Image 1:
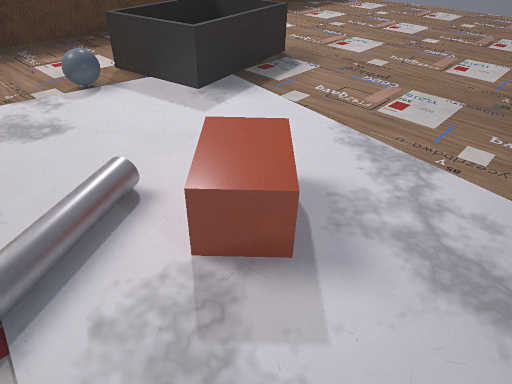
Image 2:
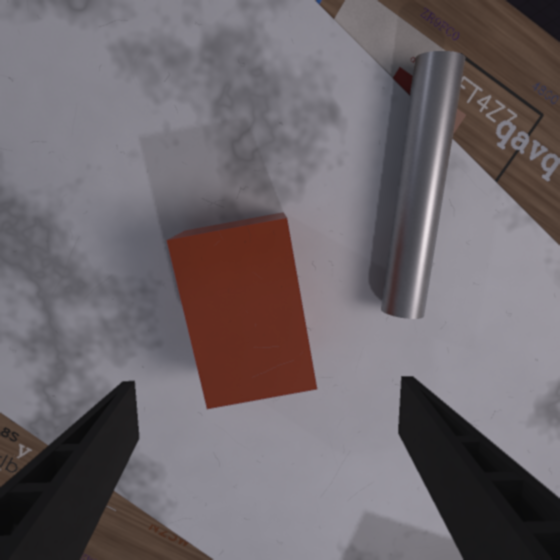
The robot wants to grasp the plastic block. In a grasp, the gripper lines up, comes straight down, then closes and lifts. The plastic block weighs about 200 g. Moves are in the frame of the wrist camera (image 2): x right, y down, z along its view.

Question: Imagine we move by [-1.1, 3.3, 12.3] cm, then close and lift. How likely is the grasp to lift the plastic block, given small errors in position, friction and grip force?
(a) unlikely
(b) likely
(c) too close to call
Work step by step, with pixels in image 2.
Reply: Open fingertips: [191, 402] and [318, 399]
Their height above the table: 2.5 cm
Way in: clear.
The fingers overlap it by 2.0 cm from their tips.
They only catch its edge, so the first finger pushes it aside.
Answer: a

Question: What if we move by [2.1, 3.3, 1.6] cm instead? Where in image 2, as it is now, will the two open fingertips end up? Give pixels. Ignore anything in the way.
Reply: [224, 502] and [453, 496]

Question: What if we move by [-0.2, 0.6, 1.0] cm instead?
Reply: [141, 418] and [382, 413]

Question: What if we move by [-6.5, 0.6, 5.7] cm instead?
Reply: [21, 381] and [199, 378]

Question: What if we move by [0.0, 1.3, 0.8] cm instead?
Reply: [146, 447] and [392, 441]
